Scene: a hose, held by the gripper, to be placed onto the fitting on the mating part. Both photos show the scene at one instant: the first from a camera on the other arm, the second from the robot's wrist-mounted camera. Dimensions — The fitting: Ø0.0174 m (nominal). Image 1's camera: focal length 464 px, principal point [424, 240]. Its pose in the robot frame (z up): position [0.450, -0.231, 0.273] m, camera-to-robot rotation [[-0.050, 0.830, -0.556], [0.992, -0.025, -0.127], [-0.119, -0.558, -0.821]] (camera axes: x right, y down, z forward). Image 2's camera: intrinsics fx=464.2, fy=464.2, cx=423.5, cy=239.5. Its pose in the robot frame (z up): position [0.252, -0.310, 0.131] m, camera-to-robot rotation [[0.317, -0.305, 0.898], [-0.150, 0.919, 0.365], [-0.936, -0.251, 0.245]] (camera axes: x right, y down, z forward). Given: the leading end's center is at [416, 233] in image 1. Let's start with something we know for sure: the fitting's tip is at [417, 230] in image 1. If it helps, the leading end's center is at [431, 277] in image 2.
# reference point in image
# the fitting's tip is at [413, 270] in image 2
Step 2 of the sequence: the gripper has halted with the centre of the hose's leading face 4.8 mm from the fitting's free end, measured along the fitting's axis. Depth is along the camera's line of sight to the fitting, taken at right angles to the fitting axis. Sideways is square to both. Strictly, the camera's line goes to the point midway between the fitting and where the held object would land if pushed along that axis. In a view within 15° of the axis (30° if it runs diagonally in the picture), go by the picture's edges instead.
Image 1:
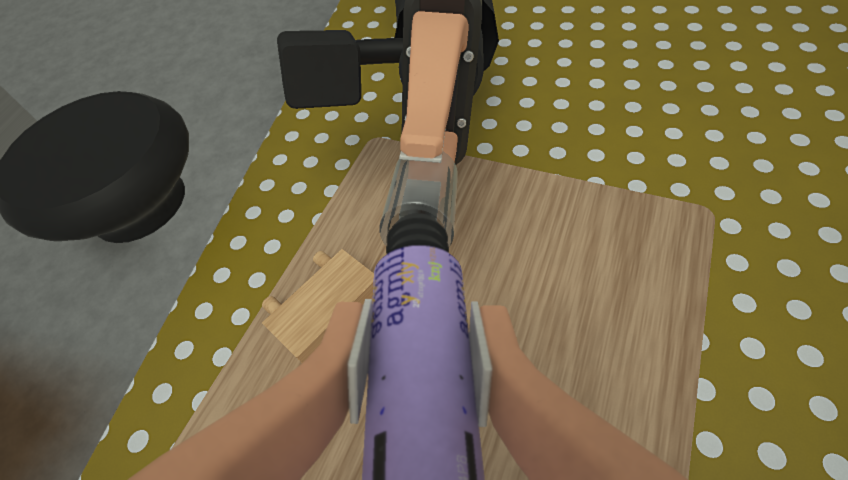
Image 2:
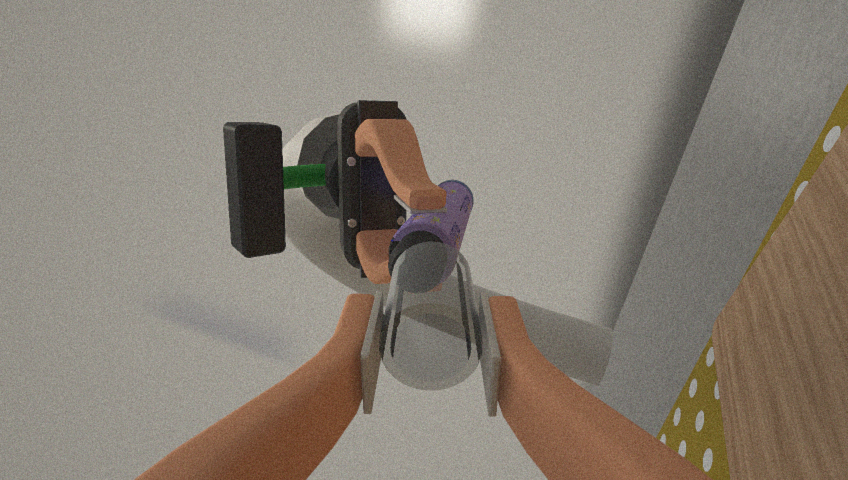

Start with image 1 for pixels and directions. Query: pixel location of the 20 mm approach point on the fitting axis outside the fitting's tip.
[415, 185]
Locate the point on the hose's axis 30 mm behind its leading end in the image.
[424, 181]
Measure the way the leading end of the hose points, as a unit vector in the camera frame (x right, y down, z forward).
[-0.09, 0.62, -0.78]
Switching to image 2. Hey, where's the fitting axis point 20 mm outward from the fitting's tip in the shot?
[399, 295]
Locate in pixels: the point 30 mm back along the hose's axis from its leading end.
[430, 336]
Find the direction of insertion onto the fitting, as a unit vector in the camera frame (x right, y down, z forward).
[0.15, -0.25, 0.96]
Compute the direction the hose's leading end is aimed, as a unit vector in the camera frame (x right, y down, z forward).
[0.02, -0.37, 0.93]
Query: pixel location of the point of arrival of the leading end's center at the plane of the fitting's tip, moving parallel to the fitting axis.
[433, 272]
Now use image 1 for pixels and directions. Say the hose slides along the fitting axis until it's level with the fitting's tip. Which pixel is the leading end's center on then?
[416, 245]
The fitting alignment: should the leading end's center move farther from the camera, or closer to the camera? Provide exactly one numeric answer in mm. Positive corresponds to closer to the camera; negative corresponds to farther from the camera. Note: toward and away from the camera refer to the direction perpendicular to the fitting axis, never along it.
6.2
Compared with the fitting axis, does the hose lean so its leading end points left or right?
Left
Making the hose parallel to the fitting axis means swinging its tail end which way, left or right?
Left
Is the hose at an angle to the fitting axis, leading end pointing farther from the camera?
No
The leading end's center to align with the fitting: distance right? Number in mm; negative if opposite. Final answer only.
0.2
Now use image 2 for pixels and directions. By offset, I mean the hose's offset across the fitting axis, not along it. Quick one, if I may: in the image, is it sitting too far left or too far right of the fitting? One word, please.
right
